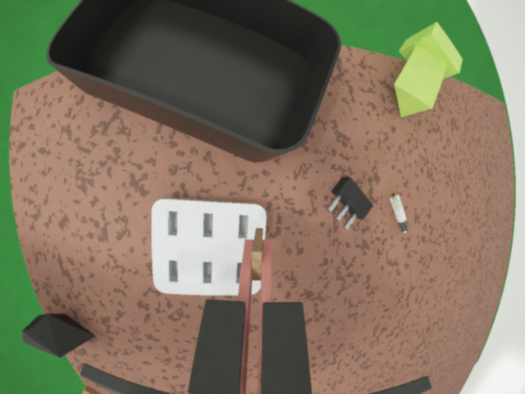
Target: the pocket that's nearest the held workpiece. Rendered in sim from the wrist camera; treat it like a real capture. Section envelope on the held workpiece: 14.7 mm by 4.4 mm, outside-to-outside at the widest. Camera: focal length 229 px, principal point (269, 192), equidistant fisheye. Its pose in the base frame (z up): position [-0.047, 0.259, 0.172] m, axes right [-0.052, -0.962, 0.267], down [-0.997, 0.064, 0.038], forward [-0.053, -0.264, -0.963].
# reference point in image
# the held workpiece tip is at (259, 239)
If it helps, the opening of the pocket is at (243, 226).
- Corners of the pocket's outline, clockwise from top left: (239, 214), (248, 215), (247, 238), (238, 238)
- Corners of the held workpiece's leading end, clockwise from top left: (255, 227), (263, 227), (262, 250), (255, 250)
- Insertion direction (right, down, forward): [-0.27, -0.04, 0.96]
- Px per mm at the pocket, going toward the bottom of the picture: 1.4
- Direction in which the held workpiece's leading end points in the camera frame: [-0.01, -0.14, 0.99]
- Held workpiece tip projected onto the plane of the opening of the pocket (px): (251, 231)
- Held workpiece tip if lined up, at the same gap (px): (249, 234)
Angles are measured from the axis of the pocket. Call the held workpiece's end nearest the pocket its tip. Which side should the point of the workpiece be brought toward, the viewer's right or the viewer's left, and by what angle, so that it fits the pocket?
The viewer's left, 15°
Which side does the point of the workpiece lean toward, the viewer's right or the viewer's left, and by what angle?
The viewer's right, 15°
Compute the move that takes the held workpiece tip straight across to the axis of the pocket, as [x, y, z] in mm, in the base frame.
[3.9, 5.7, 0.0]
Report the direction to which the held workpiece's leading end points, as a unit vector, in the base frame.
[0.08, -0.26, -0.96]
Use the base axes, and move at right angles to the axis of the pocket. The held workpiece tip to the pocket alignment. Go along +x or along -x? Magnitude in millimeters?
3.9 mm +x
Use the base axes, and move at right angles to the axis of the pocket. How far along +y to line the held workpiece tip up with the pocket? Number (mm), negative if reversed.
5.7
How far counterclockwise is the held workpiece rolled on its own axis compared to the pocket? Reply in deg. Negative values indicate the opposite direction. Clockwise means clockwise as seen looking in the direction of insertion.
4
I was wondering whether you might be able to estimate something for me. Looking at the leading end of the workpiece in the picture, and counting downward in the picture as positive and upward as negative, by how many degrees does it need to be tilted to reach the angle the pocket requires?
+6°
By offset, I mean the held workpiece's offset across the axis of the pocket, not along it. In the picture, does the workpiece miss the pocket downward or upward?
It misses downward in the picture.
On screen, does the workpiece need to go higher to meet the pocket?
Yes
